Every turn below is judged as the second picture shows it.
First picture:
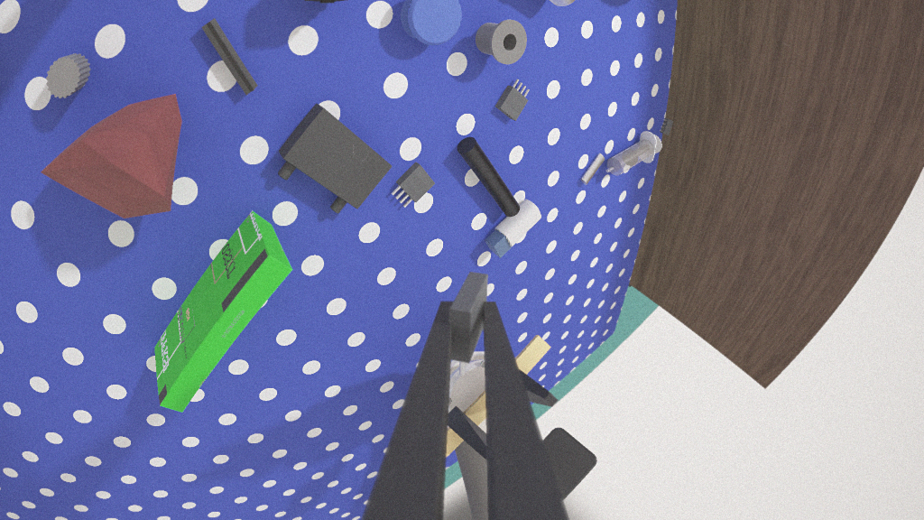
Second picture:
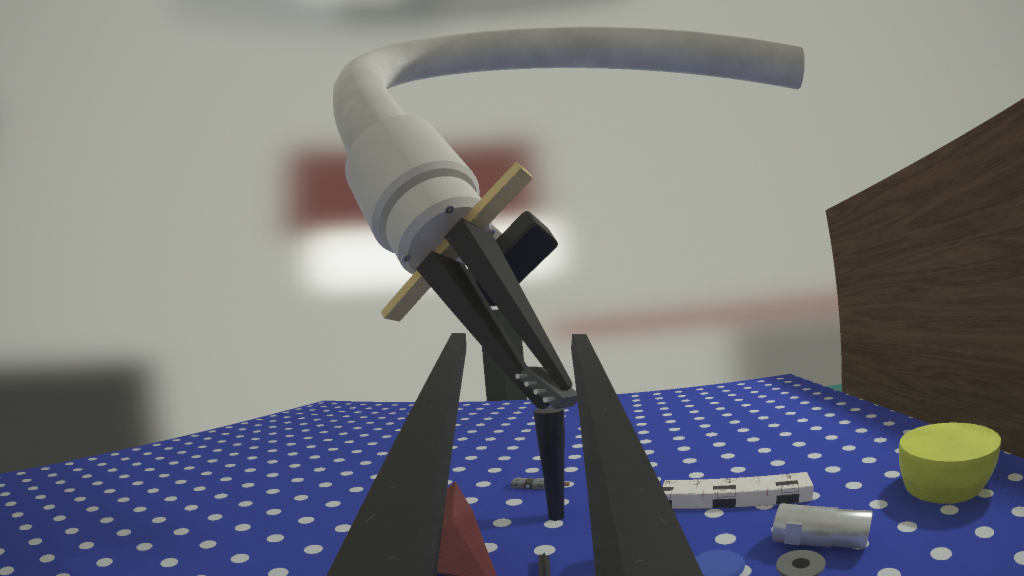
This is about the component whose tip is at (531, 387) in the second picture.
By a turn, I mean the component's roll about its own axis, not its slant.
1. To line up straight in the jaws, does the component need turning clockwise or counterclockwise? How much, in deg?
Clockwise, 15°

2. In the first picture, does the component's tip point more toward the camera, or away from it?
Away

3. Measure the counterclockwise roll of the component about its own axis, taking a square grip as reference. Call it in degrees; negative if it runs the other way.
15

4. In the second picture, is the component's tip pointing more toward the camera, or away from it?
Toward
